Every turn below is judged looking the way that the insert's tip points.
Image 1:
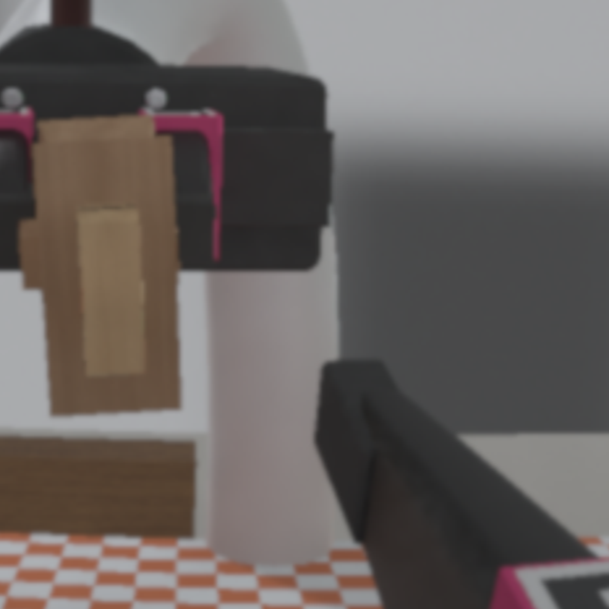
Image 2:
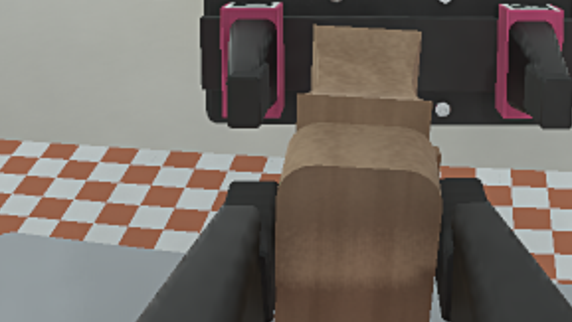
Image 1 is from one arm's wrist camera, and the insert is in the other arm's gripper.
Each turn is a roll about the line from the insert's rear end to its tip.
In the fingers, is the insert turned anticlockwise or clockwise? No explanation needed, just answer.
clockwise

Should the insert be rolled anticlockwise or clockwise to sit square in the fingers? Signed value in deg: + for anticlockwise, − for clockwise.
4
